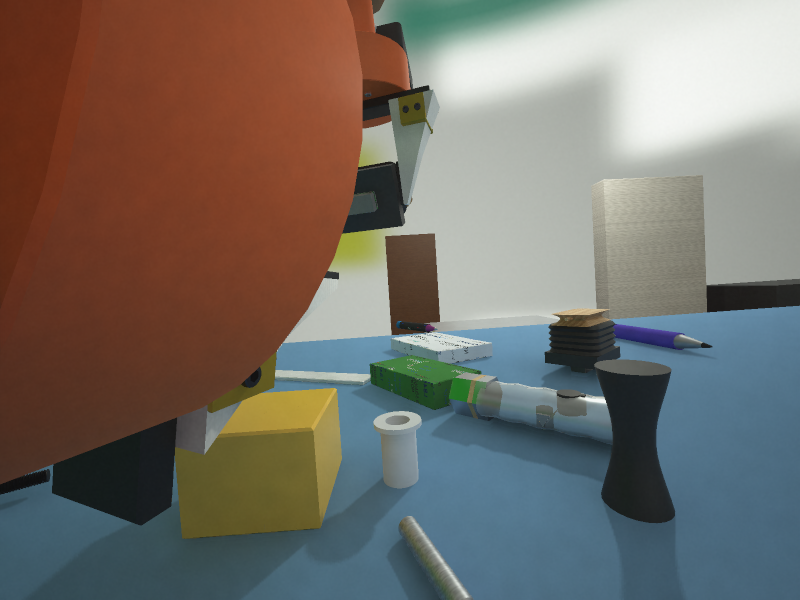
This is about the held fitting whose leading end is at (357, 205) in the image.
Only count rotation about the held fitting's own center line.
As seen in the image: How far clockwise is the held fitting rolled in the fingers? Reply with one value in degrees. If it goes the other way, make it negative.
0
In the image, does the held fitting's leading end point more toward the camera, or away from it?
toward
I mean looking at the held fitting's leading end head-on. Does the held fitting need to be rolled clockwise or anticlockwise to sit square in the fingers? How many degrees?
0°
